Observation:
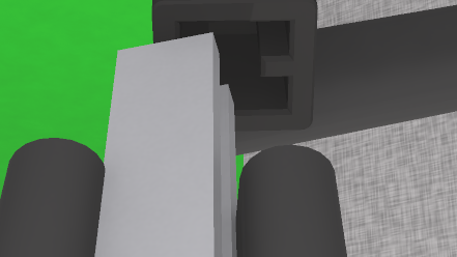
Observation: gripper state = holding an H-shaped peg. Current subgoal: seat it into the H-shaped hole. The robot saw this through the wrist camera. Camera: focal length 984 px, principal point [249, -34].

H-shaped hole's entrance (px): [235, 69]
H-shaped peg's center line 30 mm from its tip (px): [170, 234]
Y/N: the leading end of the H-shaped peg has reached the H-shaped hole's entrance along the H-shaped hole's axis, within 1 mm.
Yes
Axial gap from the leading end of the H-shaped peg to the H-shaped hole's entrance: 0.8 mm
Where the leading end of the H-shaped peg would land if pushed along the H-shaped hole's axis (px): [177, 75]
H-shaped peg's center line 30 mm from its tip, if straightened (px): [172, 222]
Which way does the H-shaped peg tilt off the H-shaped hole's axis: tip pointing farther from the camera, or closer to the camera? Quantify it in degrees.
Closer, 4°
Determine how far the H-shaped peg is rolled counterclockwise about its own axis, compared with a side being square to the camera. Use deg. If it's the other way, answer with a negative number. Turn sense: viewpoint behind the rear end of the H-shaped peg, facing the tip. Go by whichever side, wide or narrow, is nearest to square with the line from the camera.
16
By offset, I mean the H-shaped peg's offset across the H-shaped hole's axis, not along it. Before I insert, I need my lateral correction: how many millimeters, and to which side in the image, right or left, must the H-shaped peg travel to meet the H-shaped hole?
8.7 mm, right
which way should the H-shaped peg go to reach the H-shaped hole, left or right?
right
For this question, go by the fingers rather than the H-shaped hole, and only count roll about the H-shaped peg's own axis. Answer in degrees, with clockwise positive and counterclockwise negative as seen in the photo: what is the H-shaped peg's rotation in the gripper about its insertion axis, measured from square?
-16°
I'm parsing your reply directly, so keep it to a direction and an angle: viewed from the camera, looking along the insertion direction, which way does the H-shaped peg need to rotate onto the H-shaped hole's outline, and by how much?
clockwise 12°
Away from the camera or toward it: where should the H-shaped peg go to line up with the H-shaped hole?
Toward it
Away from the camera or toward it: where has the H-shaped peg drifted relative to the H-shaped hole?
Away from it
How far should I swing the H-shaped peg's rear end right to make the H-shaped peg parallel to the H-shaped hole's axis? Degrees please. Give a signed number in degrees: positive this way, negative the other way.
0
